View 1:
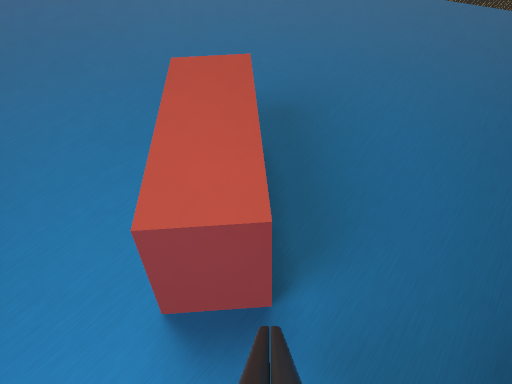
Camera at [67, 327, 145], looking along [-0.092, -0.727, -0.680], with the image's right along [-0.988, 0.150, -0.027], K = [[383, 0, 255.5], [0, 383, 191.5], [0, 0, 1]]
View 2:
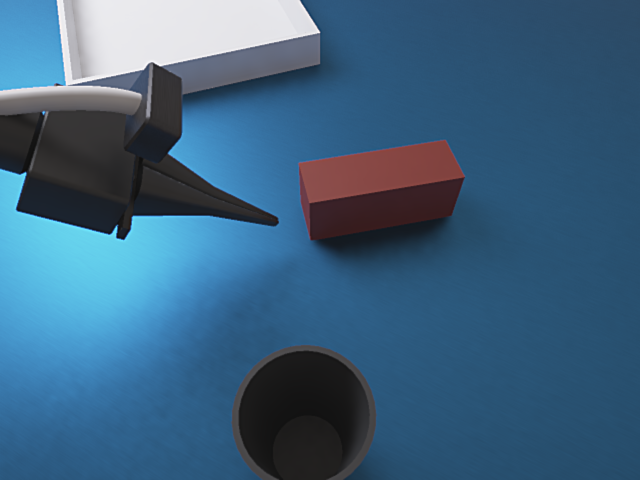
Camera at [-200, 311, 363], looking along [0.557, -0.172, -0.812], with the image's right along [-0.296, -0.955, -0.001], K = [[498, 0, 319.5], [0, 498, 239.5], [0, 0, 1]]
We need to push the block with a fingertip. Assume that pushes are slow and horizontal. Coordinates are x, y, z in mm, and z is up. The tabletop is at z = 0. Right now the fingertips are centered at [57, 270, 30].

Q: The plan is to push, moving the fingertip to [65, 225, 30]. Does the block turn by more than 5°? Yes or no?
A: No
